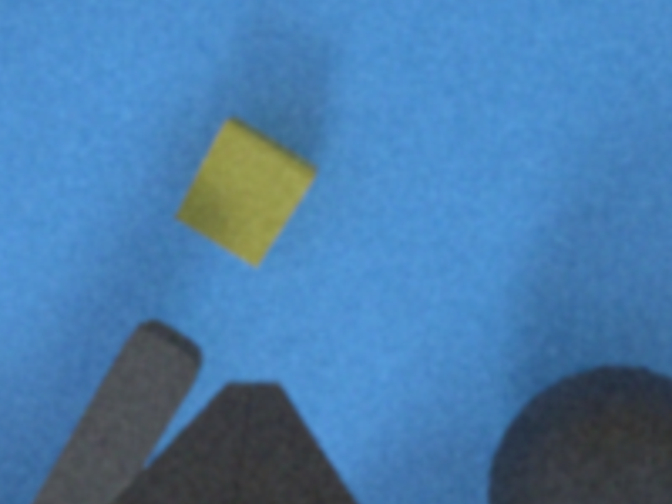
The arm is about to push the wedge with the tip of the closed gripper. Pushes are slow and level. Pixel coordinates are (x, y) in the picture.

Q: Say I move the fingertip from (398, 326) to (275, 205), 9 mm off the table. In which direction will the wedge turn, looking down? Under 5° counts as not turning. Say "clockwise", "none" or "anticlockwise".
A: none
